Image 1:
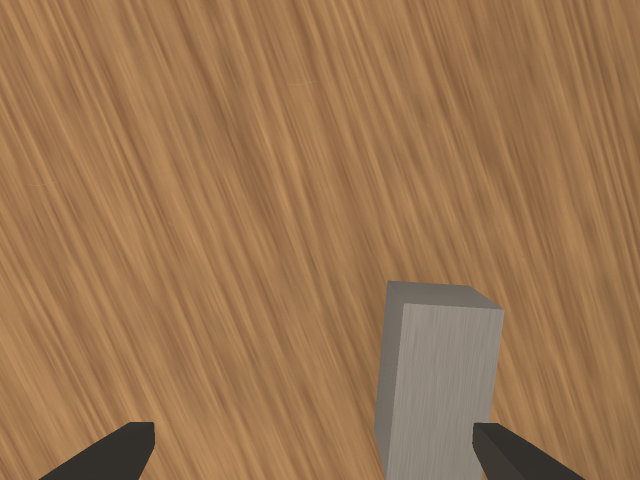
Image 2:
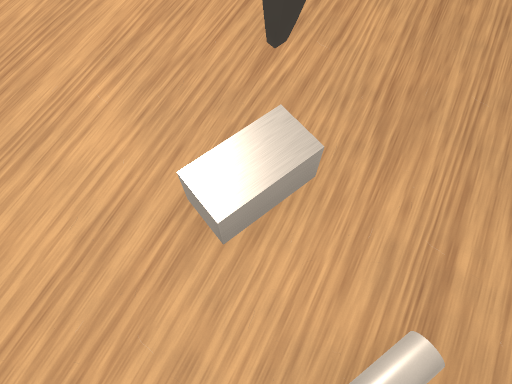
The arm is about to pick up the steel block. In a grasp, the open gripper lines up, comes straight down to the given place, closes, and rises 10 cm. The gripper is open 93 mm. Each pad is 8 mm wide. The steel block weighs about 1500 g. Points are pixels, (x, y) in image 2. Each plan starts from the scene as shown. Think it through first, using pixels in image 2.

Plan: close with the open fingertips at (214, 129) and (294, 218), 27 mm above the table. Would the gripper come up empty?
Way in: clear.
The fingers overlap it by 17 mm from their tips.
Width at the pads: 46 mm
Once gripped, the pads press on it head-on.
Weight: about 1500 g
Center of mass: (252, 174), 2 mm horizontally from the middle of where it's gripped
The pads can hold that.
Answer: No.

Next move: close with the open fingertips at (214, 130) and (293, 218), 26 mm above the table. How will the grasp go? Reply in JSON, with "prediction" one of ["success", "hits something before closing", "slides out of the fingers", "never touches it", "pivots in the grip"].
Way in: clear.
The fingers overlap it by 18 mm from their tips.
Width at the pads: 46 mm
Once gripped, the pads press on it head-on.
Weight: about 1500 g
Center of mass: (252, 174), 2 mm horizontally from the middle of where it's gripped
The pads can hold that.
Answer: {"prediction": "success"}

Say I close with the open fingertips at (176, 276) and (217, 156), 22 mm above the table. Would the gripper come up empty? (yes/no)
Way in: a finger hits the steel block at (222, 142).
Answer: yes

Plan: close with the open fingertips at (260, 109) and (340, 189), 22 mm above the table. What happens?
Way in: clear.
The fingers overlap it by 23 mm from their tips.
Width at the pads: 47 mm
Once gripped, the pads press on it head-on.
Weight: about 1500 g
Center of mass: (252, 174), 44 mm horizontally from the middle of where it's gripped
That's more twist than the pads can resist.
Answer: It swings in the fingers, since they grip too far from its center of mass.

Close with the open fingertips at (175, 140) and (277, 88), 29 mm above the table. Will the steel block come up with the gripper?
Way in: clear.
Between the pads: nothing. They close 20 mm to the side of it.
Answer: No
